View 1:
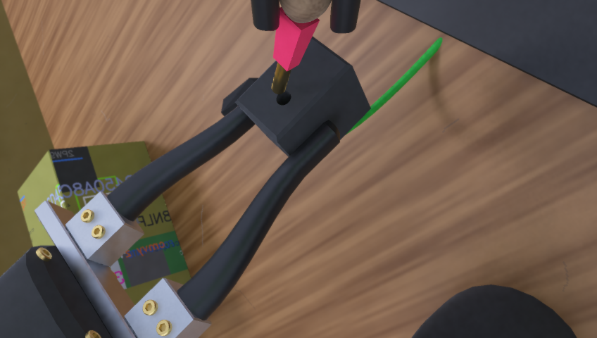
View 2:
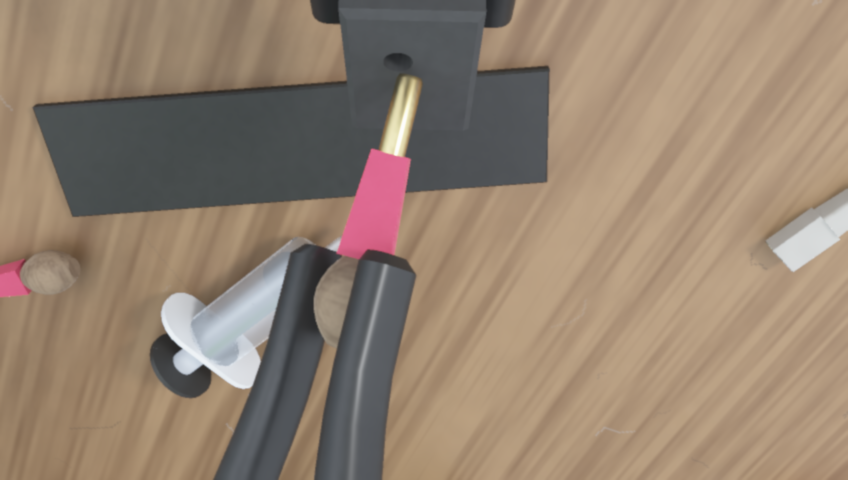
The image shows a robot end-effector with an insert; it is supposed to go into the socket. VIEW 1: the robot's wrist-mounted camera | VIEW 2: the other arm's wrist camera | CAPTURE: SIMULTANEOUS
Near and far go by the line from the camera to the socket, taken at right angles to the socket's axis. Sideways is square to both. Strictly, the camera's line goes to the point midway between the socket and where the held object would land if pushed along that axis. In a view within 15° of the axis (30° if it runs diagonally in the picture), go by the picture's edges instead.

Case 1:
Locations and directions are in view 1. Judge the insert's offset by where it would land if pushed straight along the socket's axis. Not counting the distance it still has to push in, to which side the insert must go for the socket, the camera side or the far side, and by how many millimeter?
To the camera side, 2.2 mm.

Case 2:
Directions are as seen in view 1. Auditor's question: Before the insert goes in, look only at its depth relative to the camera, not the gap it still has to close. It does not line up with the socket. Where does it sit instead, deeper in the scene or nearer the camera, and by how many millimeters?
Deeper in the scene, 2.2 mm

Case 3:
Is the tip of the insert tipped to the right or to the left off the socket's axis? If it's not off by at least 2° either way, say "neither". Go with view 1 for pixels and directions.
left

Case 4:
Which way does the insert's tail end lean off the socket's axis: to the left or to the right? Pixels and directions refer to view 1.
right
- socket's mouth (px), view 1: (283, 98)
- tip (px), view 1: (278, 89)
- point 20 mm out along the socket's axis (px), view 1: (257, 63)
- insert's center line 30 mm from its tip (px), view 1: (298, 15)
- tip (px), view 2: (410, 76)
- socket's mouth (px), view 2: (397, 62)
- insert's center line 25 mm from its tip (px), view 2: (373, 226)
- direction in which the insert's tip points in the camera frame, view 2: [0.25, -0.96, -0.10]
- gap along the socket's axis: 2.3 mm
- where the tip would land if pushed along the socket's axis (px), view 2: (411, 64)
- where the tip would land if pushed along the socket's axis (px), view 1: (280, 93)
